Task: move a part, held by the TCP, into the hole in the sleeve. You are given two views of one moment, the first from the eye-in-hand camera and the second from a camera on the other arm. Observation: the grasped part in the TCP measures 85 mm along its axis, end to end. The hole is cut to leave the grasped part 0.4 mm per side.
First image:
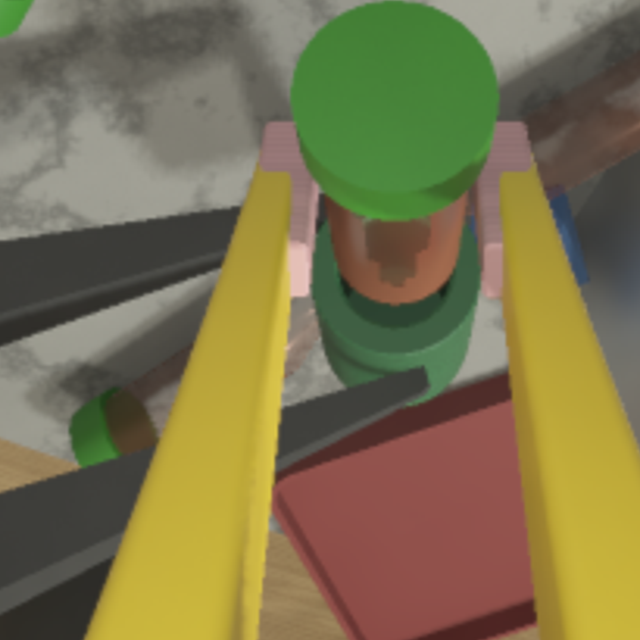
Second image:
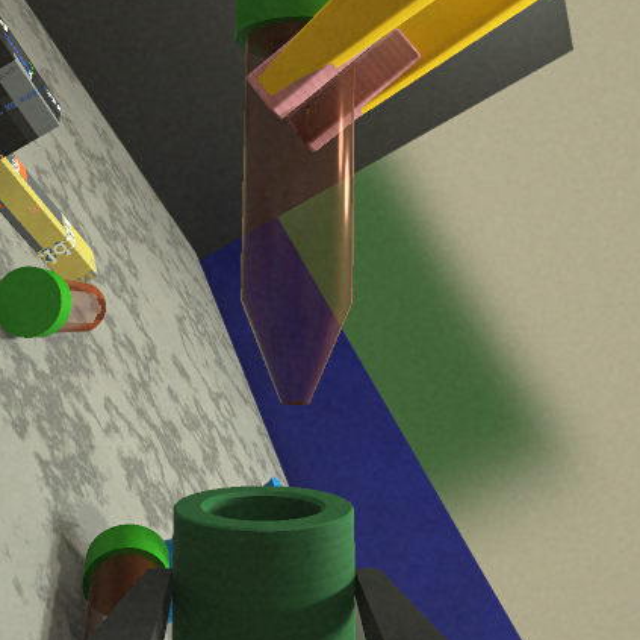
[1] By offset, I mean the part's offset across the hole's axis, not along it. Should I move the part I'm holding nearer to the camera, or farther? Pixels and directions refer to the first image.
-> I should move it farther.

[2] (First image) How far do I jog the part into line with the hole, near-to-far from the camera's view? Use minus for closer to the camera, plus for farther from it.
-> +6.5 mm

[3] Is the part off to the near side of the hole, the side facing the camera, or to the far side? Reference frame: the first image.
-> near
